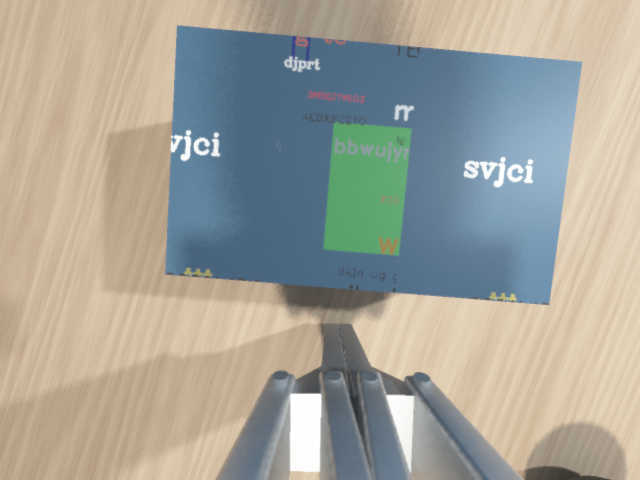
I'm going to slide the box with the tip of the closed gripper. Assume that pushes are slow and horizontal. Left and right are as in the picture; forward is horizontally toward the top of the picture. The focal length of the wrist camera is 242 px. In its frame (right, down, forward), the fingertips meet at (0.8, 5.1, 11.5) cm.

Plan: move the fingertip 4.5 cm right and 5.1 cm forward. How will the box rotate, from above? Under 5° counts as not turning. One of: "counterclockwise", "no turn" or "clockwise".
counterclockwise

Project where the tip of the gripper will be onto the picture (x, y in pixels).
(435, 239)
